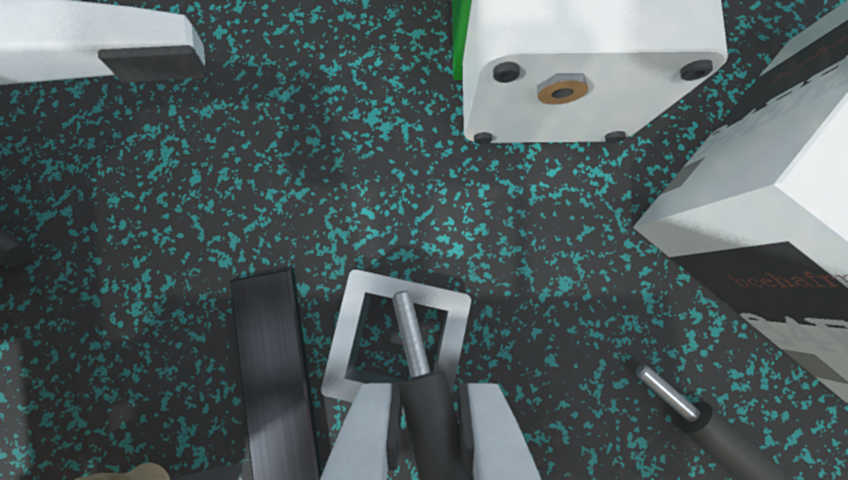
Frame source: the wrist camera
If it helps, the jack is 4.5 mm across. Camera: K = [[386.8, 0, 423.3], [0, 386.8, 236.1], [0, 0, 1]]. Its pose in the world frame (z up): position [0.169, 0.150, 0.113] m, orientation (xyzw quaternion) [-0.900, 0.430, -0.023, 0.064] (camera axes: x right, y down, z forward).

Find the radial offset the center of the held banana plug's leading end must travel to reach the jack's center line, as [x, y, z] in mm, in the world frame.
[22.2, -27.1, 6.4]
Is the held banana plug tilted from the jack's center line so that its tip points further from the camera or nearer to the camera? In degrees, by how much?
Further, 7°
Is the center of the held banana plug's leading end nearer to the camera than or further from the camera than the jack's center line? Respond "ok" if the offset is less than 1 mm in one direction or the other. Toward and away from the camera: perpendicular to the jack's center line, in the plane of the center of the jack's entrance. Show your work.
Tip at x=400, y=292, jack at x=562, y=93
Gap along the axis ≈ 42.1 mm
Pushed straight in, it lands at x=401, y=108
Its miss has a component of 3.4 px further from the camera
Scale that way ≈ 2.14 px/mm
Offset = 3.4 / 2.14 = 1.6 mm
Answer: Further
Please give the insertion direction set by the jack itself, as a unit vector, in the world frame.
[0.77, 0.63, 0.00]
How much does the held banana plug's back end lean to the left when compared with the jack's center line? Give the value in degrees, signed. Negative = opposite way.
-16
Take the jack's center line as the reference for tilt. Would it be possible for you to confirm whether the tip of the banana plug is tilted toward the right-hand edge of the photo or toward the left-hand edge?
It is tilted toward the left-hand edge.
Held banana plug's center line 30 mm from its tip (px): x=437, y=441
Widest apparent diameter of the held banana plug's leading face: 13 px
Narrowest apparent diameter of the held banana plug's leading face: 2 px
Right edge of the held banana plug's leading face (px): x=406, y=290
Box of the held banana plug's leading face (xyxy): [394, 290, 406, 294]
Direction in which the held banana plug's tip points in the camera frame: [-0.26, -0.92, 0.29]
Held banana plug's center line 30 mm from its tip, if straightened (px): x=399, y=439
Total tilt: 17°
